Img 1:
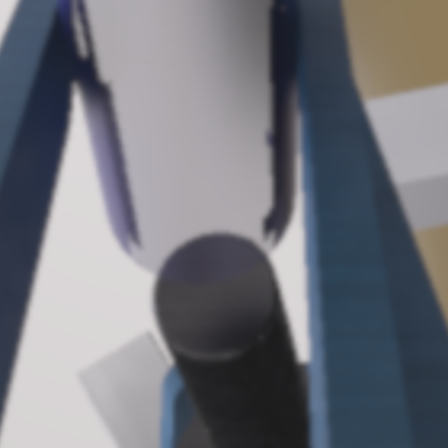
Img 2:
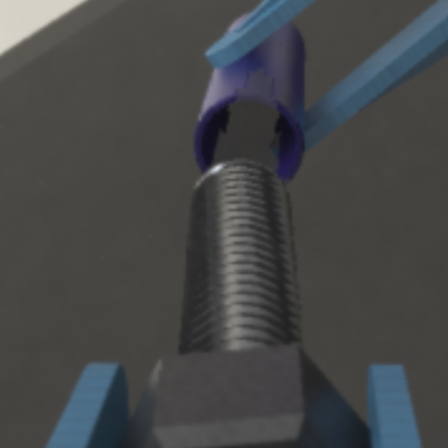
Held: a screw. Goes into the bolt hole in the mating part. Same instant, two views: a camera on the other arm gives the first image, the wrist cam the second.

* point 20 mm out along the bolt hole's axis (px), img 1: (208, 267)
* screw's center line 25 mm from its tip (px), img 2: (241, 282)
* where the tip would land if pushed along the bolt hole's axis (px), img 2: (249, 148)
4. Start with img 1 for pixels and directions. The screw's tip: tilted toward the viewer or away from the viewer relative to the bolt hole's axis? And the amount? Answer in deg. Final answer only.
1° away
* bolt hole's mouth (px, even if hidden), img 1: (200, 191)
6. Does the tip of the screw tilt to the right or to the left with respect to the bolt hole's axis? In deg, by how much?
6° left
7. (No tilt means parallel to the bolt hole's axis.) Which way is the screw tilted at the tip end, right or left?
Left
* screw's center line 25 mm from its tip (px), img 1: (240, 365)
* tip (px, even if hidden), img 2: (241, 203)
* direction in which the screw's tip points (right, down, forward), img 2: [-0.05, -0.47, 0.88]
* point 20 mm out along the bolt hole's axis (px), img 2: (242, 185)
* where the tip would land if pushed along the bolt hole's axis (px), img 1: (204, 191)
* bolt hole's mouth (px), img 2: (248, 147)
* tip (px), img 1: (214, 292)
